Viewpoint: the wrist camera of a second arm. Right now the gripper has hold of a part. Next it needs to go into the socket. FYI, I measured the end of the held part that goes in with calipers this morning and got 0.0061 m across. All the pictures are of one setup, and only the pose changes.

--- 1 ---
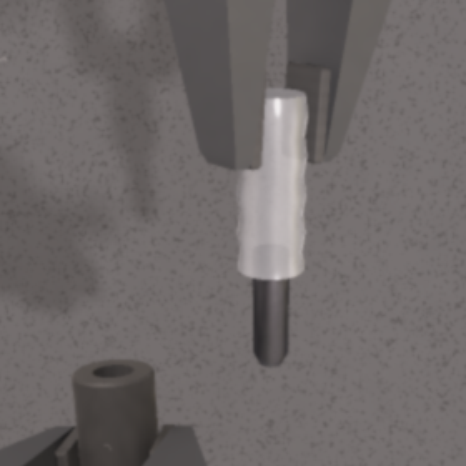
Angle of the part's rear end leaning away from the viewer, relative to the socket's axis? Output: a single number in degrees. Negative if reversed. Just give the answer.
-8

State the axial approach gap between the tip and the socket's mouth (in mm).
0

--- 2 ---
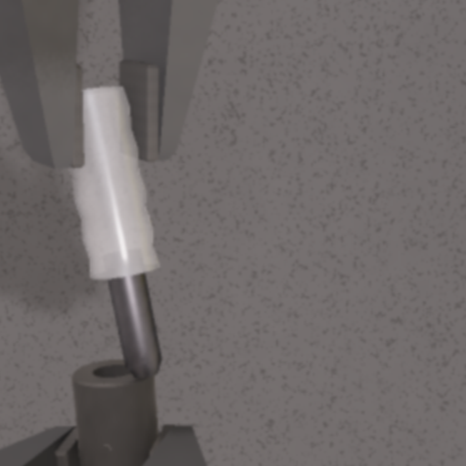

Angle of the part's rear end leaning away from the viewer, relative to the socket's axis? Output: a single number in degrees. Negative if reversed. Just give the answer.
+5

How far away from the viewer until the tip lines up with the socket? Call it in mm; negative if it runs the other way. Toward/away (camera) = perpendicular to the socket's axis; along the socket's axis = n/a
+6

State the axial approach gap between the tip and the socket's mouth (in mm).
1

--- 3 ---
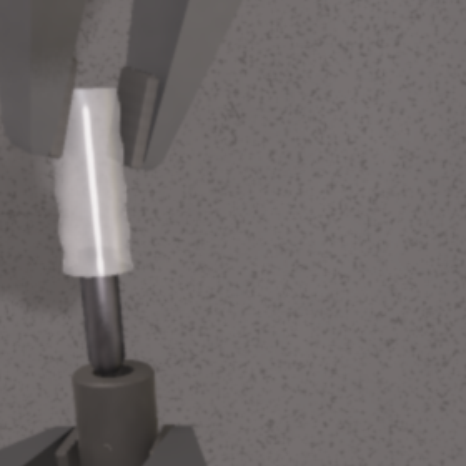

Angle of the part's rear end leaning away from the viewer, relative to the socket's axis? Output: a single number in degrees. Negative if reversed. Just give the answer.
0

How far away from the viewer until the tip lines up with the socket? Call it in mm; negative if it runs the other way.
+1

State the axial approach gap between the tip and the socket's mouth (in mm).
1
